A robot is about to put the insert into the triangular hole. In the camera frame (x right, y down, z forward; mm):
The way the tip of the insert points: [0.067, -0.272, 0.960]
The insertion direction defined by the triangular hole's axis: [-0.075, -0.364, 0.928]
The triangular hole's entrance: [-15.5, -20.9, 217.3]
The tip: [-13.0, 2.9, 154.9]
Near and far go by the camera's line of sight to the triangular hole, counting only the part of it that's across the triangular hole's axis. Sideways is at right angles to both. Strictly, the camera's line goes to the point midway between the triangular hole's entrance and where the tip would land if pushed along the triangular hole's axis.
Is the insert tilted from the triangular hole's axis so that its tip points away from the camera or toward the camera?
Away

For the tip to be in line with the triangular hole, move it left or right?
Right

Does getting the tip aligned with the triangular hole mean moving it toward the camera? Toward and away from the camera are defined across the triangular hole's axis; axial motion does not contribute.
No

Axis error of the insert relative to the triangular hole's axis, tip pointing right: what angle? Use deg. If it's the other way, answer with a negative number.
8.2
